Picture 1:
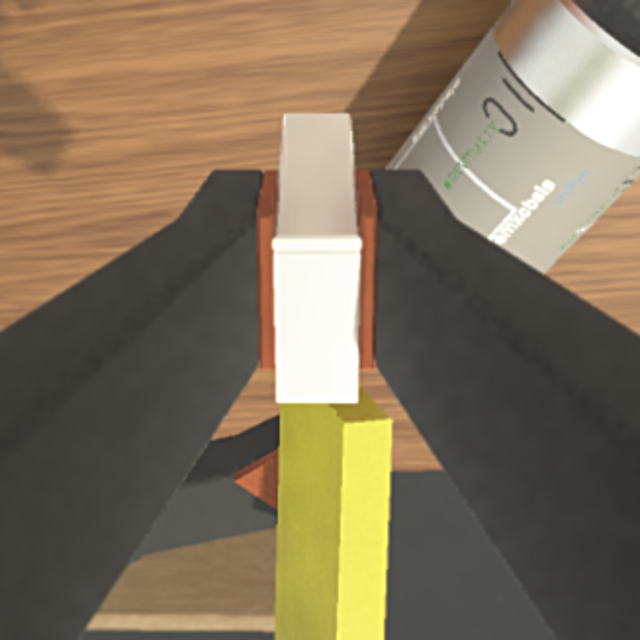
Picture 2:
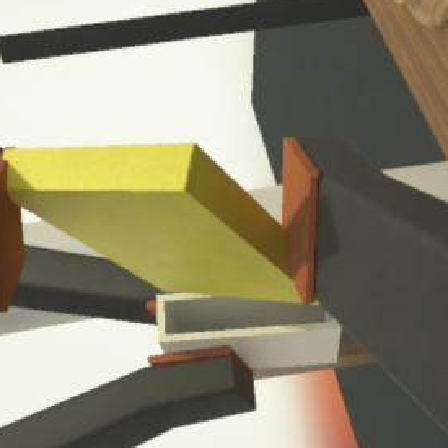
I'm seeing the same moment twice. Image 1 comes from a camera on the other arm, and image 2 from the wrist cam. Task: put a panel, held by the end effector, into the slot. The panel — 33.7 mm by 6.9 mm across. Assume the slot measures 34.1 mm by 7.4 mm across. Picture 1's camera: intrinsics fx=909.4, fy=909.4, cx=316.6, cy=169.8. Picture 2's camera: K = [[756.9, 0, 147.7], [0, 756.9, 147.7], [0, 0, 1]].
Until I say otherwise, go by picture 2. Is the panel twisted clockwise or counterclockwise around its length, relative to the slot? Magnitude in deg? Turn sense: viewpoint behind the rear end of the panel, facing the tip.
clockwise, 16°
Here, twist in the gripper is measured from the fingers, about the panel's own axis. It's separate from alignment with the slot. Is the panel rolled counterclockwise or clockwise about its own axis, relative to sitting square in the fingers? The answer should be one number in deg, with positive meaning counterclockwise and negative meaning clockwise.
-16
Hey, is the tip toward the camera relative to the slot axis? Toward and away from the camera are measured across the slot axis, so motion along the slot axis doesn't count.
no
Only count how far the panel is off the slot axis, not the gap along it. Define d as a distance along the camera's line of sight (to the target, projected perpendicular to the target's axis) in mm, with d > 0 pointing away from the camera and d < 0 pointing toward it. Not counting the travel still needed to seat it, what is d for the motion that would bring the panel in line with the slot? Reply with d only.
-2
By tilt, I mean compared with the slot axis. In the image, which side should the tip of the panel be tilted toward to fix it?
Left
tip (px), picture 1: (331, 378)
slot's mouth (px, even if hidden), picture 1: (317, 317)
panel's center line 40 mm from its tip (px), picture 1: (323, 622)
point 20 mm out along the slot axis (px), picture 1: (317, 421)
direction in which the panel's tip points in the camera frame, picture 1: [0.03, -0.99, -0.12]
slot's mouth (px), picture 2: (246, 311)
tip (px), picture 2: (241, 280)
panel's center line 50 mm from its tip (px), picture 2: (102, 179)
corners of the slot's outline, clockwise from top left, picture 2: (163, 301), (327, 286), (332, 321), (165, 335)
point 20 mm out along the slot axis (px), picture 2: (239, 274)
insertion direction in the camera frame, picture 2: [0.17, 0.52, 0.84]
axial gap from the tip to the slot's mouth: 11 mm
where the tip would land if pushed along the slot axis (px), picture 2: (244, 301)
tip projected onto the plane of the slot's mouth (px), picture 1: (331, 317)
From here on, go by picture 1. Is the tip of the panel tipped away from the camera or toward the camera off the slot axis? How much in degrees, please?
away, 20°
